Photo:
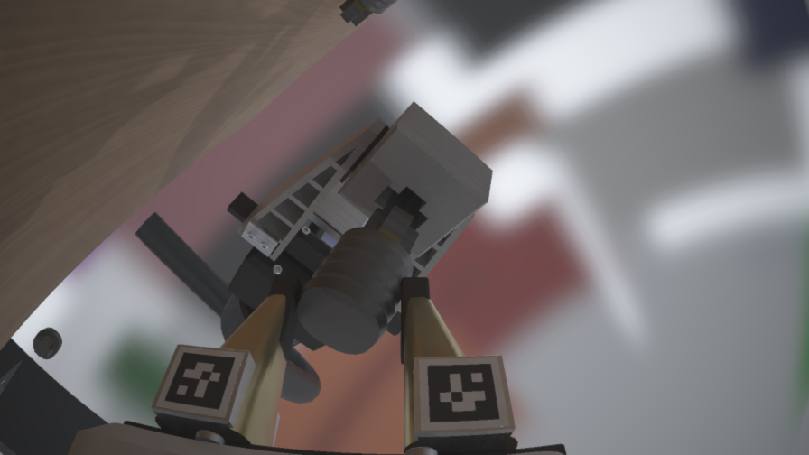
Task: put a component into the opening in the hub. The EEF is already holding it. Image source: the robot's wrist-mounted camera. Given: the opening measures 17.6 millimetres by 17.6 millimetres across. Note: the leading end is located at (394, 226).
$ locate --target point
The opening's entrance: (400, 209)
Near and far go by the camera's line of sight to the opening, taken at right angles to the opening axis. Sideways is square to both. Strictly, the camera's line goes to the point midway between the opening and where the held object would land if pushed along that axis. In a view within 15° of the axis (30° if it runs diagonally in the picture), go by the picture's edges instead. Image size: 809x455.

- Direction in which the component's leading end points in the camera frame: [0.30, -0.54, 0.79]
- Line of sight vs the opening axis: 37°
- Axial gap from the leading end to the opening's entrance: 6 mm
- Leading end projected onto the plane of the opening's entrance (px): (399, 215)
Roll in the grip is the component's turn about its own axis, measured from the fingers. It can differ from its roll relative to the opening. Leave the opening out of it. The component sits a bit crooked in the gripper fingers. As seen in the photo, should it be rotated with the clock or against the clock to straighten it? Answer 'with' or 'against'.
against
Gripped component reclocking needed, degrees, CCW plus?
+28°
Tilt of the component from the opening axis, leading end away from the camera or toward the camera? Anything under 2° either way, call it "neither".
neither
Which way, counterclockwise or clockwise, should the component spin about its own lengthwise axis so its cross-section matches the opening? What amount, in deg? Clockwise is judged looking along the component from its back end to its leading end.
Clockwise, 11°
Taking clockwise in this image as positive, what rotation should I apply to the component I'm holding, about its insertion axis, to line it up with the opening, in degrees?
+11°
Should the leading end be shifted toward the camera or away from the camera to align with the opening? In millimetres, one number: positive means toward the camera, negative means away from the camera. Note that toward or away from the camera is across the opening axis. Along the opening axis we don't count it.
+3
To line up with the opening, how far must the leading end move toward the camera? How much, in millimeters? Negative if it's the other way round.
+3
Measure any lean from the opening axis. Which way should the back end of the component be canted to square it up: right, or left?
It should be canted right.
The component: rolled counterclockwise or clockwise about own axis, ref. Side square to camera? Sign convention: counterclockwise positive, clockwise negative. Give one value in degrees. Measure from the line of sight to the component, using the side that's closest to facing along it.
-2
